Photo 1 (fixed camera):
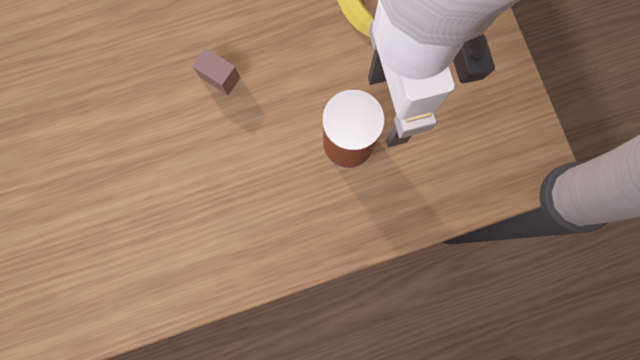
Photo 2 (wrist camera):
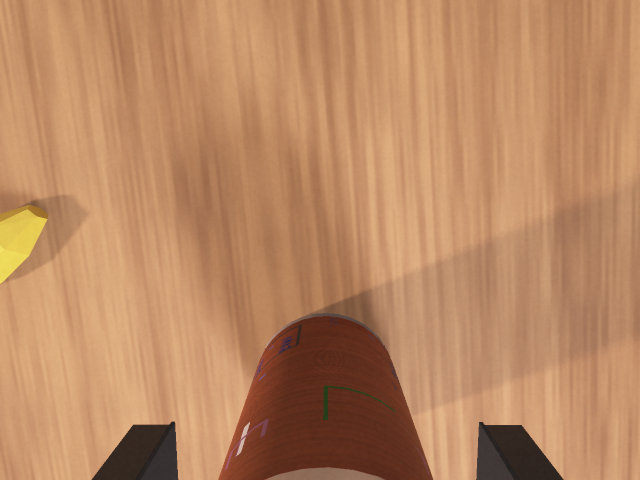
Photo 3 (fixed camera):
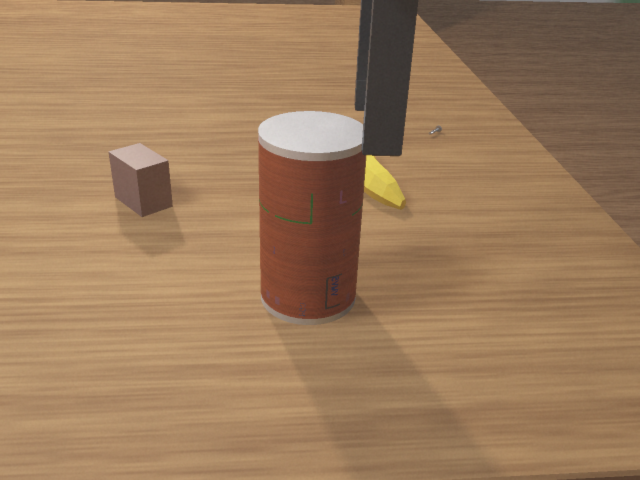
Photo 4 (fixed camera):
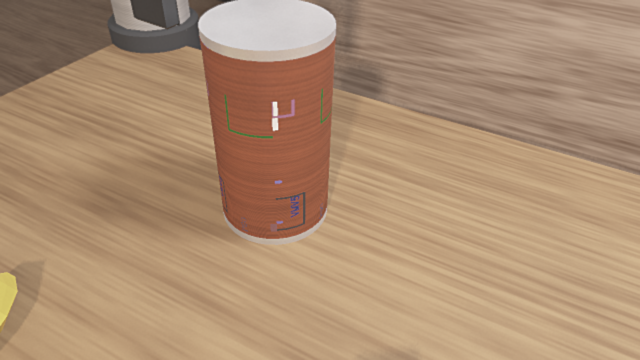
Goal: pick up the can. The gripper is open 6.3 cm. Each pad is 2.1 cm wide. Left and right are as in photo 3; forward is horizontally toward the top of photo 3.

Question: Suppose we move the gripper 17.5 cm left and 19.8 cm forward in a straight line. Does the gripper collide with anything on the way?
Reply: No
